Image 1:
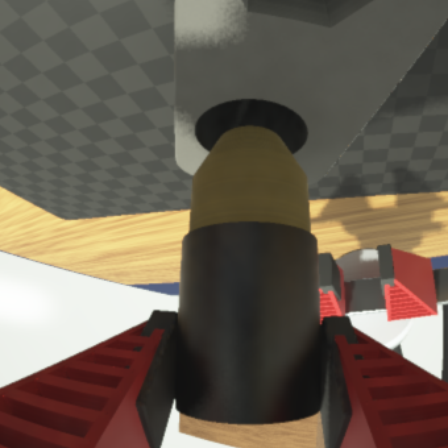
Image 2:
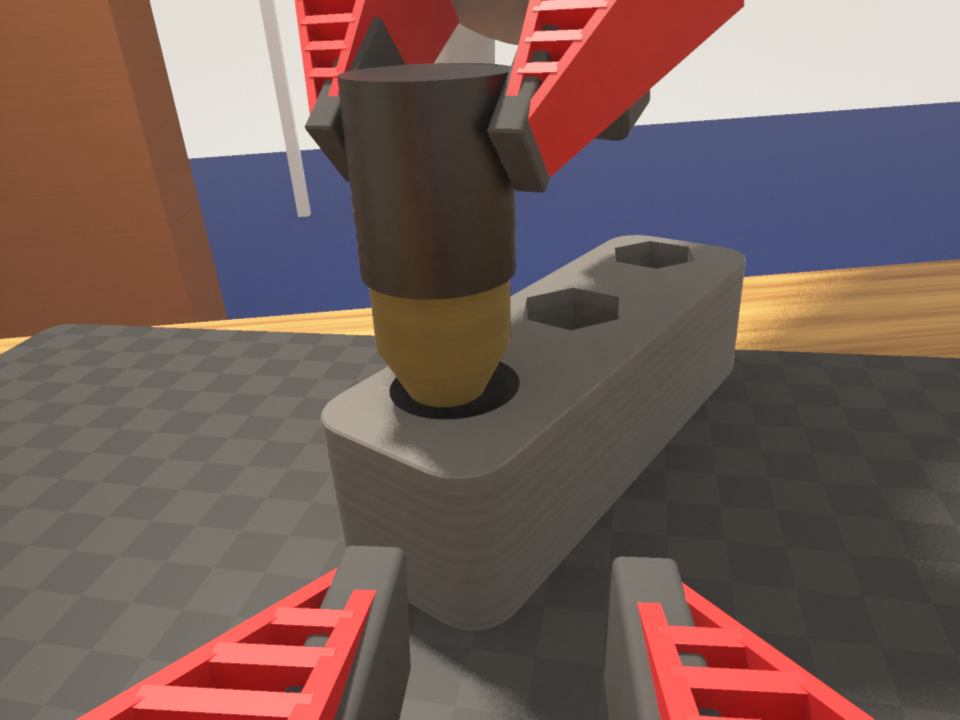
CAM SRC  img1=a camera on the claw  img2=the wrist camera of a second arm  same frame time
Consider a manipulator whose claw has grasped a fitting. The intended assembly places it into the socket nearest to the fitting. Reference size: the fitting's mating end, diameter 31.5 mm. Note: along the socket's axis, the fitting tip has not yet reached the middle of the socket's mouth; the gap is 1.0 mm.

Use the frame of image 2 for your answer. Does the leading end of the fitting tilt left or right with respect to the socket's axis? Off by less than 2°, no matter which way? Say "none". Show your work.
Leading end at (446, 387)
50 mm back along its center line: (433, 179)
If it were straight, that would be at (427, 179)
The difference has a component of 6.1 px right
At about 4.79 px/mm, that's 6.1 / 4.79 = 1.3 mm
Its tail end leans asin(1.3 / 50) = 1° that way, so its leading end points left
=> none
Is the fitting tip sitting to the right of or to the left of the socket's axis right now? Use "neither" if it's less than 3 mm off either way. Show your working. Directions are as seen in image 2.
Leading end at (446, 387), socket at (454, 384)
Gap along the axis ≈ 1.0 mm
Pushed straight in, it lands at (446, 390)
Its miss has a component of 8.2 px left
Scale that way ≈ 4.1 px/mm
Offset = 8.2 / 4.1 = 2.0 mm
=> neither
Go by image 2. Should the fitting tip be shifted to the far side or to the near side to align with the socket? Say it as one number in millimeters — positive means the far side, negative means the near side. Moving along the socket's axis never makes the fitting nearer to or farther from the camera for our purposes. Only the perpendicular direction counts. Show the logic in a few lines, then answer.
Image 2: leading end at (446, 387), socket at (454, 384)
Image 1: leading end at (250, 144), socket at (251, 135)
Let g be the gap along the axis, d the offset away from image 2's camera, and s the offset to the right in image 2
s ≈ -2.0 mm
In image 2 it looks -0.4 mm out along the axis: 0.87 g + 0.48 d = -0.4
In image 1 it looks 2.7 mm out along the axis: 0.82 g - 0.48 d - 0.31 s = 2.7
Solving: g = 1.0 mm, d = -2.6 mm
=> 2.6
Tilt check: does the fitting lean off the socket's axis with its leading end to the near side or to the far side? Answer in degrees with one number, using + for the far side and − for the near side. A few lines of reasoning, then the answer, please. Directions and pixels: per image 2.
Leading end at (446, 387)
50 mm back along its center line: (433, 179)
If it were straight, that would be at (427, 179)
The difference has a component of 0.6 px to the near side
At about 1.06 px/mm, that's 0.6 / 1.06 = 0.6 mm
Its tail end leans asin(0.6 / 50) = 1° that way, so its leading end points to the far side
=> 1
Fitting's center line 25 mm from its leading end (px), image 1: (250, 226)
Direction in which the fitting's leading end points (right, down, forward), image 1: [0.02, -0.94, 0.34]
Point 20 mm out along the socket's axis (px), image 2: (448, 309)
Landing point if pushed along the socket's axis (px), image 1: (250, 141)
